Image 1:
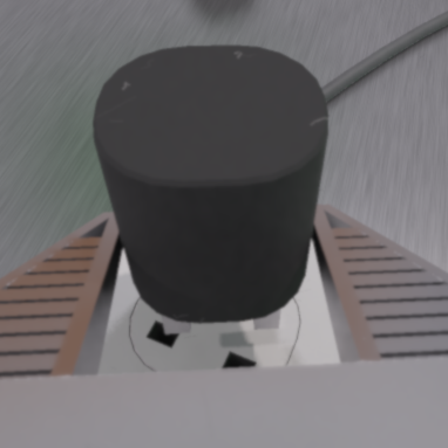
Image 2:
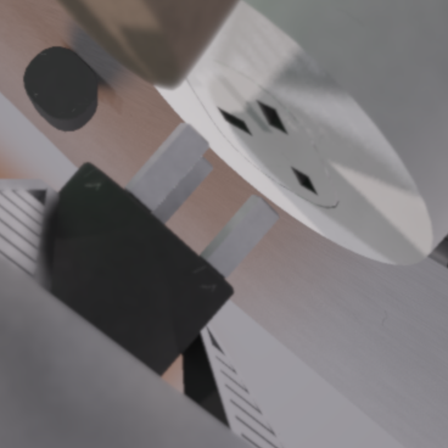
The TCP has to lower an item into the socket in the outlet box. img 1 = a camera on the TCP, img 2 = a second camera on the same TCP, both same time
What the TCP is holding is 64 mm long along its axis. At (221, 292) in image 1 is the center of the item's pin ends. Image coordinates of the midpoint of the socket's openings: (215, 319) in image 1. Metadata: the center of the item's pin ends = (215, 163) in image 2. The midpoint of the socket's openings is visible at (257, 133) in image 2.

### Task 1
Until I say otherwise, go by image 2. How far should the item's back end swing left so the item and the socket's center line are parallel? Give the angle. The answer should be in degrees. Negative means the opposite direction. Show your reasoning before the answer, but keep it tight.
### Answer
Tip at (215, 163)
30 mm back along its center line: (123, 268)
If it were straight, that would be at (119, 265)
The difference has a component of 4.1 px right
At about 4.67 px/mm, that's 4.1 / 4.67 = 0.9 mm
Its back end leans asin(0.9 / 30) = 2° that way, so its tip points left
Final answer: 2
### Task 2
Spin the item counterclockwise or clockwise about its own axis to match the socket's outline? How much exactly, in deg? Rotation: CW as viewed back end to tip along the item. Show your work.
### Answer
Across its tip, its midline runs from (170, 118) to (256, 204)
Matched to the socket, that would run from (185, 125) to (240, 195)
So it's rolled about 26° counterclockwise
Final answer: 26° clockwise
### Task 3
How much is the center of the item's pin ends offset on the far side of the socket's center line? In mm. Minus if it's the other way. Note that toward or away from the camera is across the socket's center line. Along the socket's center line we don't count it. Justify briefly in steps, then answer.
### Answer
Image 2: tip at (215, 163), socket at (257, 133)
Image 1: tip at (221, 292), socket at (215, 319)
Let g be the gap along the axis, d the offset away from image 2's camera, and s the offset to the right in image 2
s ≈ -2.3 mm
In image 2 it looks 10.6 mm out along the axis: 0.96 g + 0.28 d = 10.6
In image 1 it looks 7.1 mm out along the axis: 0.45 g + 0.81 d - 0.36 s = 7.1
Solving: g = 10.5 mm, d = 1.9 mm
Final answer: 1.9
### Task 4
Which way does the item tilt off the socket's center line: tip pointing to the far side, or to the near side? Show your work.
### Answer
If it were straight, the item would be seen about 79° from end-on
It's seen about 80° from end-on
Its back end leans 80 - 79 = 1° to the far side, so its tip points to the near side
Final answer: Near side
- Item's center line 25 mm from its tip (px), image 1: (218, 235)
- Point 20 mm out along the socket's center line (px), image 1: (216, 282)
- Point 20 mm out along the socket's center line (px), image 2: (194, 202)
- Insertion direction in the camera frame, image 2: [0.68, -0.73, 0.05]
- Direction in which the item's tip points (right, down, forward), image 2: [0.66, -0.75, 0.02]
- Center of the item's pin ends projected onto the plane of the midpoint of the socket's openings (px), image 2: (247, 128)
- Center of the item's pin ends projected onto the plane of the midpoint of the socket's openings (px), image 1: (220, 311)
